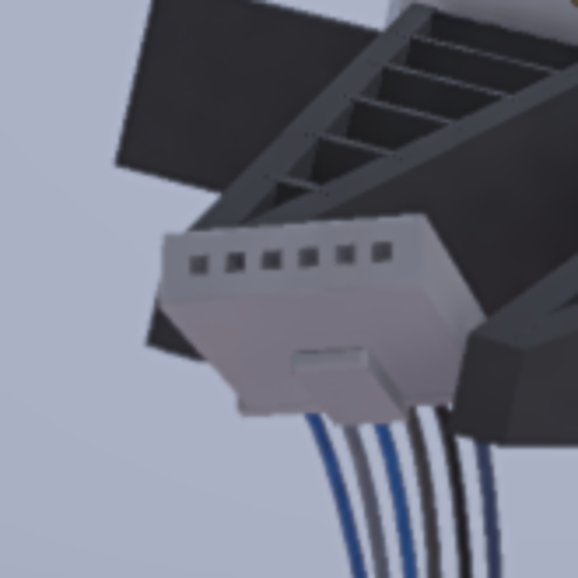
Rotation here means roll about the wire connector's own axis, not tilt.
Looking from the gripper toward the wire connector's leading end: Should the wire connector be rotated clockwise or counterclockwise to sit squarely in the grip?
counterclockwise
